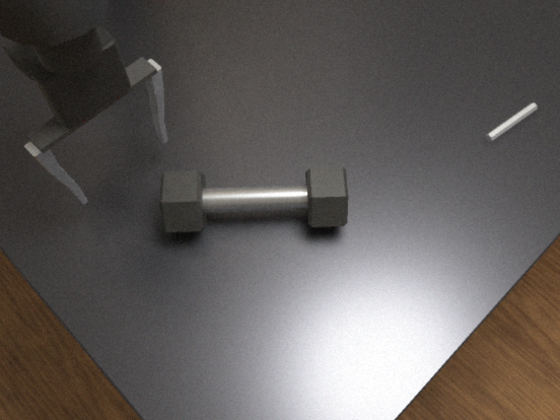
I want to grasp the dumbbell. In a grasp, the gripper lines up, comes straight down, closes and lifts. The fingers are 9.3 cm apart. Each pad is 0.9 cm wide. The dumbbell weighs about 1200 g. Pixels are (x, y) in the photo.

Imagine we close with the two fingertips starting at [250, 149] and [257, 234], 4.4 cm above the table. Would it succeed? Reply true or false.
false
